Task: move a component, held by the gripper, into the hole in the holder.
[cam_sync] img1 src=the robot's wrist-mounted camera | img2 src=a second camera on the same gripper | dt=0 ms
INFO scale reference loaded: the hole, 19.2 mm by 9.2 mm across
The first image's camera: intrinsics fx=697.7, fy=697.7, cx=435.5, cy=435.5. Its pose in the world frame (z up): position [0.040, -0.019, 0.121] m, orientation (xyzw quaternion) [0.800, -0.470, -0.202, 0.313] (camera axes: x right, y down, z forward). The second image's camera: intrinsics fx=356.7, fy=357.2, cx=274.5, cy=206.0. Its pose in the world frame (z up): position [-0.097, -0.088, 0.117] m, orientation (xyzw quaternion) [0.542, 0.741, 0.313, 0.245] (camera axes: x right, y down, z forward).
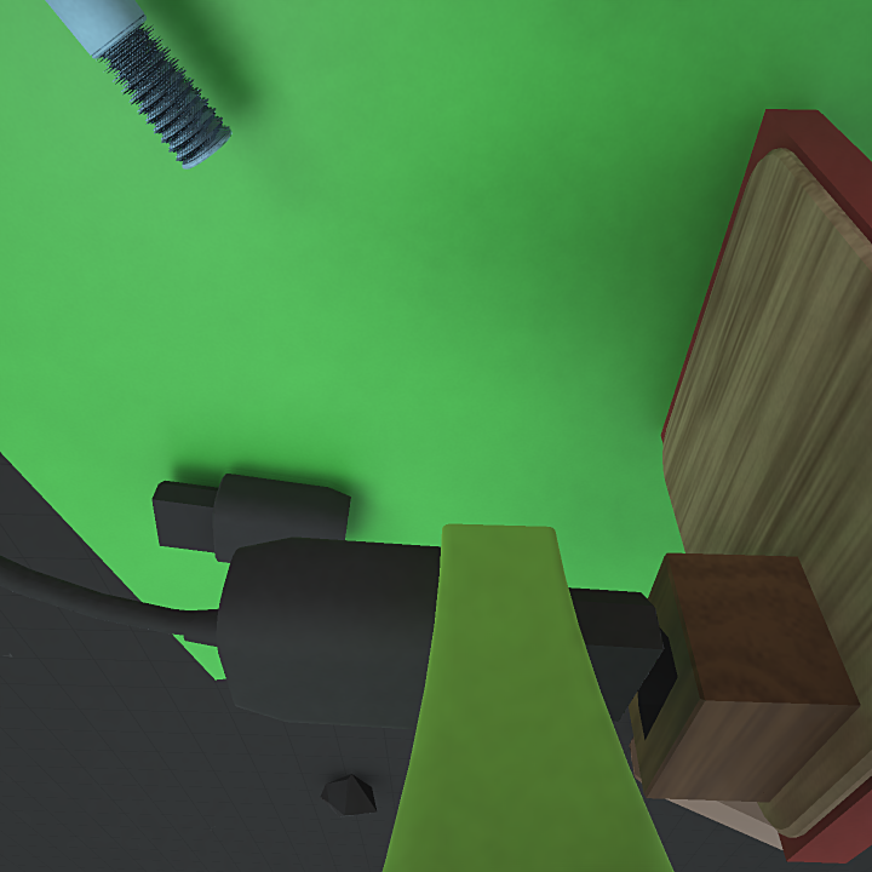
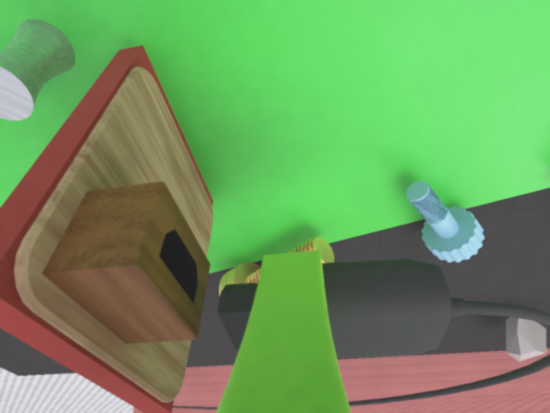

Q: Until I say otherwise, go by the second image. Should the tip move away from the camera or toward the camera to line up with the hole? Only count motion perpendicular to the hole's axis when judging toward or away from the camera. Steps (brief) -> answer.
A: The second image: tip at (229, 315), hole at (182, 264)
The first image: tip at (634, 653), hole at (653, 679)
Let g be the gap along the axis, d the offset away from the second image's camera, and s the offset downward in the second image
s ≈ 12.2 mm
In the second image it looks 10.1 mm out along the axis: 0.91 g + 0.41 d - 0.03 s = 10.1
In the first image it looks -2.9 mm across the axis (down is positive): -0.86 d + 0.52 s = -2.9
Solving: g = 6.7 mm, d = 10.7 mm
=> Toward
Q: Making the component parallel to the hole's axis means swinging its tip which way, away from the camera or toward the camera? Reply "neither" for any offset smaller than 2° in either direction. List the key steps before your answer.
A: If it were straight, the component would be seen about 73° from end-on
It's seen about 76° from end-on
Its tail end leans 76 - 73 = 3° away from the camera, so its tip points toward the camera
=> Away
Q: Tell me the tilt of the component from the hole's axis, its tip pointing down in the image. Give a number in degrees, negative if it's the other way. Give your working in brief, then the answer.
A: Tip at (229, 315)
30 mm back along its center line: (356, 310)
If it were straight, that would be at (356, 306)
The difference has a component of 4.4 px down in the image
At about 4.58 px/mm, that's 4.4 / 4.58 = 1.0 mm
Its tail end leans asin(1.0 / 30) = 2° that way, so its tip points up in the image
=> -2
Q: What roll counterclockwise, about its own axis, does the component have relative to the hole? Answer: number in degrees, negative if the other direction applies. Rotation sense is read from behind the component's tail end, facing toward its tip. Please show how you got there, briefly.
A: Across its tip, its midline runs from (226, 332) to (231, 298)
Matched to the hole, that would run from (226, 333) to (231, 298)
So it's rolled about 2° clockwise
=> -2
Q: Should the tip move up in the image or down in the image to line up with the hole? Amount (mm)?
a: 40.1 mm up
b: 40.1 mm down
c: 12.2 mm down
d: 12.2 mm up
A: d
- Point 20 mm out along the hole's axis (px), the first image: (511, 674)
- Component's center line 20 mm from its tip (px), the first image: (469, 643)
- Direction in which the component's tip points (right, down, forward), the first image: [1.00, 0.07, 0.03]
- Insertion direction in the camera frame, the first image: [1.00, 0.03, -0.01]
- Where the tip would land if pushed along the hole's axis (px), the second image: (202, 317)
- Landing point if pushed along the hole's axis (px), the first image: (690, 655)
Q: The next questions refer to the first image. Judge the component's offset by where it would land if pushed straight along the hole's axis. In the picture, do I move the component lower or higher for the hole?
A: Move it lower in the picture.
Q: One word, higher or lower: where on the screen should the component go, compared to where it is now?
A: lower
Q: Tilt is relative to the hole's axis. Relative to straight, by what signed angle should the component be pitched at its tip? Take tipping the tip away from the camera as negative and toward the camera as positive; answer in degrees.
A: +3°
